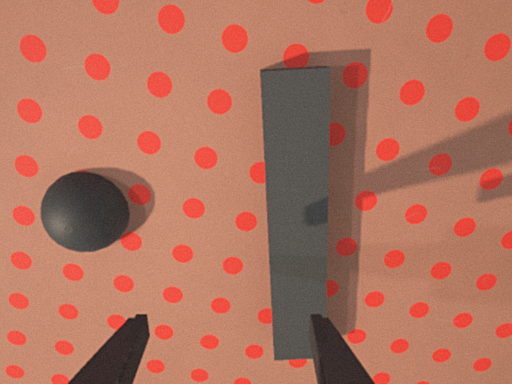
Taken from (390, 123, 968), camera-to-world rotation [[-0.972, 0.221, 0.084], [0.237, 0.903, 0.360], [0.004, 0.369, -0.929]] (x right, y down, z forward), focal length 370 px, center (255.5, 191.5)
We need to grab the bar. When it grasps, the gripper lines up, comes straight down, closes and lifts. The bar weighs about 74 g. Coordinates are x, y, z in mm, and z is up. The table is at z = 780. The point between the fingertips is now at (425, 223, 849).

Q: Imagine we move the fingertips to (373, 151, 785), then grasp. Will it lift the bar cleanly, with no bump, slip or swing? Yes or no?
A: Yes

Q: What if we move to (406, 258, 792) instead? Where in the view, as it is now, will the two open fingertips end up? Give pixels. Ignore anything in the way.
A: (226, 295) and (338, 296)

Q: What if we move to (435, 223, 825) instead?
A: (141, 293) and (280, 294)

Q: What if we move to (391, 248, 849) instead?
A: (245, 355) and (398, 355)

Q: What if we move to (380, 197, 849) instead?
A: (241, 248) and (416, 249)

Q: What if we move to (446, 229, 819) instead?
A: (129, 299) and (261, 300)

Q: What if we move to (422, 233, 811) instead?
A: (180, 286) and (307, 286)

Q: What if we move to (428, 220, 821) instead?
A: (156, 281) and (294, 281)
